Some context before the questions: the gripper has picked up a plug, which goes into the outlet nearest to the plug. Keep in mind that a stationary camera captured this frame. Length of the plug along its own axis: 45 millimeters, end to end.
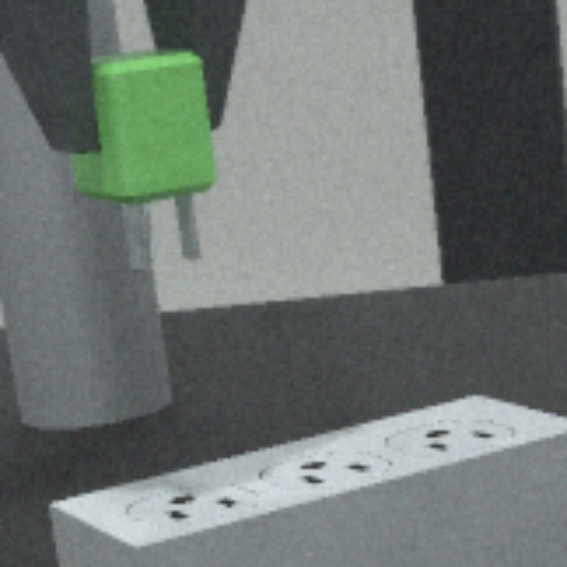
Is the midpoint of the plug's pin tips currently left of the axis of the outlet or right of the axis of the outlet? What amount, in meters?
0.0000 m
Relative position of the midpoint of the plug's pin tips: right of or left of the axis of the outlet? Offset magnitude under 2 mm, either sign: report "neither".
neither
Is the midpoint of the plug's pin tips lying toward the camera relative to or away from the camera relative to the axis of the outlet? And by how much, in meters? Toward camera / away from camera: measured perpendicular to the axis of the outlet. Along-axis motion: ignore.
Can't tell exactly from this view: somewhere between 0.0020 m toward and 0.0110 m away. A closer look or another angle would help.
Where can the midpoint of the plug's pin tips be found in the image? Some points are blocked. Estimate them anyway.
[156, 263]
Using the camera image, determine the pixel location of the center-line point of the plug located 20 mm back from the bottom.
[143, 172]
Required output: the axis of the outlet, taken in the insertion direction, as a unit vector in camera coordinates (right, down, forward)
[0.12, 0.94, 0.32]
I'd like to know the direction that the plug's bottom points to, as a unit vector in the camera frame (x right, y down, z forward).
[0.12, 0.94, 0.32]
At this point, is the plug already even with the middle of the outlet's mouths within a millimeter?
No
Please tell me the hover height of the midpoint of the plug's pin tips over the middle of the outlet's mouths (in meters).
0.0560 m
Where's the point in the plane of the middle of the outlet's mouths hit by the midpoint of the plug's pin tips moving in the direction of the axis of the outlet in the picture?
[193, 504]
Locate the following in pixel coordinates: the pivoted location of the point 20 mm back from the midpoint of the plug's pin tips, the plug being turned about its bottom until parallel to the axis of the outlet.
[143, 172]
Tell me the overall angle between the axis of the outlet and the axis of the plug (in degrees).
0°
